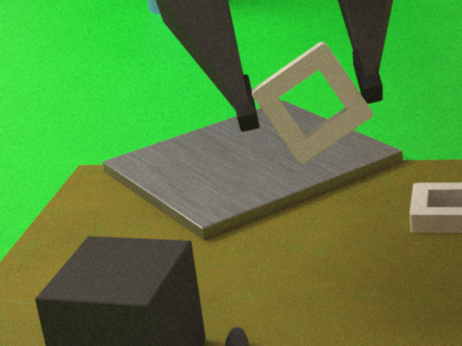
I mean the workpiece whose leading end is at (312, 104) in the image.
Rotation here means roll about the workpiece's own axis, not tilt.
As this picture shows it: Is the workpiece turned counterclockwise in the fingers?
yes

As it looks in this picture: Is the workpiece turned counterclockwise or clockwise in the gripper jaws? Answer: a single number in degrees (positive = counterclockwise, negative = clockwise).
+22
